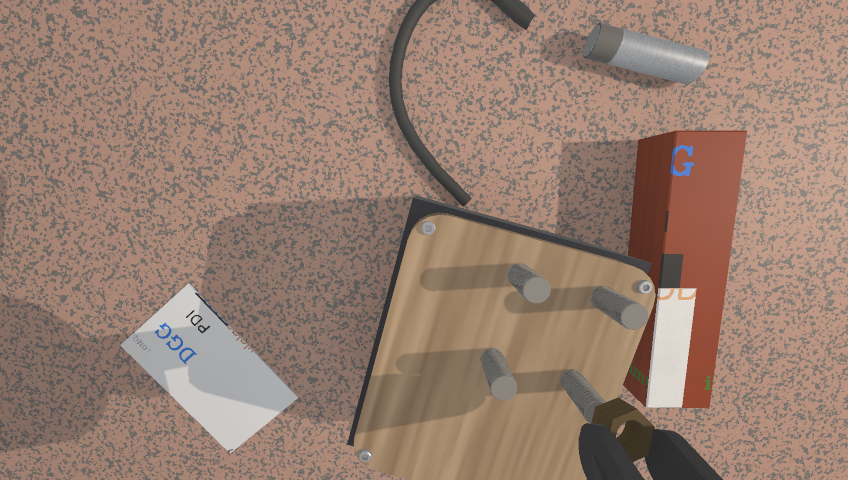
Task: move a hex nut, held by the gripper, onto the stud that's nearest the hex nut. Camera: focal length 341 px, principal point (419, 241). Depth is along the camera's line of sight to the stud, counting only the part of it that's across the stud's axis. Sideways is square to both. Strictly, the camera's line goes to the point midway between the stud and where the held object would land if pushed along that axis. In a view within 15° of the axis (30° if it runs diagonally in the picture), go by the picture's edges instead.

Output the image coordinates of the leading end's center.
(611, 423)
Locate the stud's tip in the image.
(597, 413)
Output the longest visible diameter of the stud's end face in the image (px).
27 px
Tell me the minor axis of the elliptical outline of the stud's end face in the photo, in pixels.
24 px
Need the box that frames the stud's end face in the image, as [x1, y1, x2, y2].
[584, 401, 611, 425]
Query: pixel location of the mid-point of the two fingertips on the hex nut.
(619, 436)
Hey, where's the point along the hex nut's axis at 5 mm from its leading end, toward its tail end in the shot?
(625, 433)
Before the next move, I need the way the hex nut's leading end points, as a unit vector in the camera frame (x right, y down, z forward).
[-0.18, -0.01, 0.98]
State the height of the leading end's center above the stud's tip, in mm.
4.9 mm
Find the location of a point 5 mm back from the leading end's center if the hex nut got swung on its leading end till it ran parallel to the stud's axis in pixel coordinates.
(621, 436)
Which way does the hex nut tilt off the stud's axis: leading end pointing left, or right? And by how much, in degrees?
left, 14 deg
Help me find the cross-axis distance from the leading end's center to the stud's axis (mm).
1.3 mm
